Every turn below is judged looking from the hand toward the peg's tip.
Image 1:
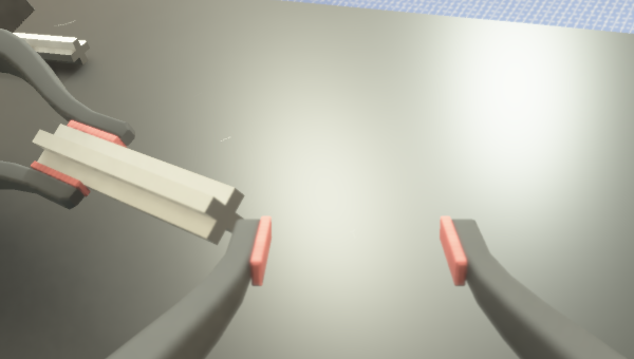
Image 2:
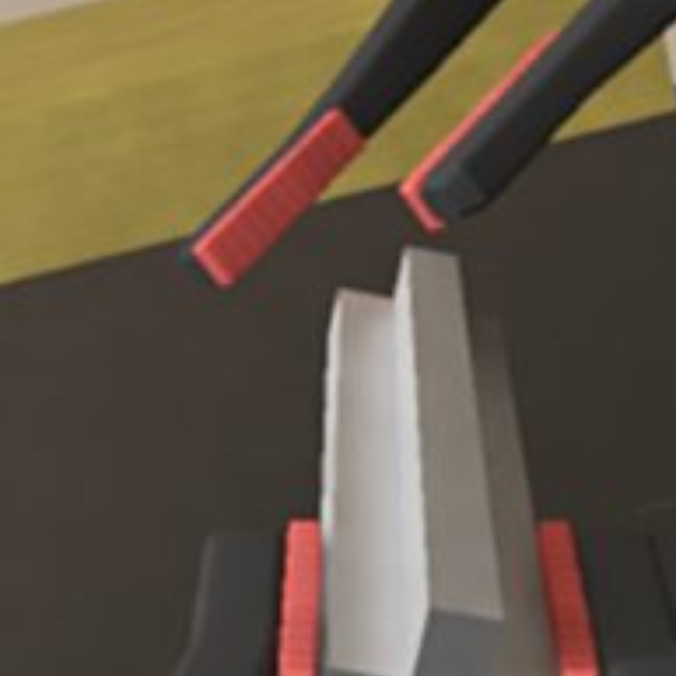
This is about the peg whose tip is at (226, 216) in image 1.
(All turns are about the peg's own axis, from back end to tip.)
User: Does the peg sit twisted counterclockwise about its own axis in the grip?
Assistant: No
